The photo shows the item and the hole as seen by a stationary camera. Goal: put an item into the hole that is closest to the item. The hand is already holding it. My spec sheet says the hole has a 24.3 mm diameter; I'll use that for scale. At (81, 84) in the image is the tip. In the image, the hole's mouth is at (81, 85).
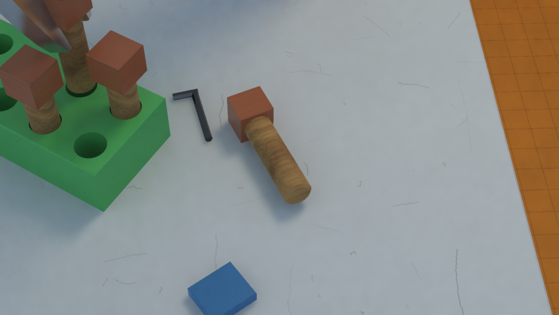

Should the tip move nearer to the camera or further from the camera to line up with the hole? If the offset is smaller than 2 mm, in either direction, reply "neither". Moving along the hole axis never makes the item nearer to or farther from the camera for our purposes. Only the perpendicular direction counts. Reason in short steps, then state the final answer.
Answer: Tip at (81, 84), hole at (81, 85)
Gap along the axis ≈ 0.4 mm
Pushed straight in, it lands at (81, 84)
Its miss has a component of 0.8 px further from the camera
Scale that way ≈ 0.95 px/mm
Offset = 0.8 / 0.95 = 0.8 mm
So: neither
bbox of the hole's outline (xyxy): [65, 74, 97, 97]
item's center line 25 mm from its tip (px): (76, 61)
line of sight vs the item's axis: 44°
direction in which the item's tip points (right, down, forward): [-0.01, 0.61, 0.79]
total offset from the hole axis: 1.0 mm
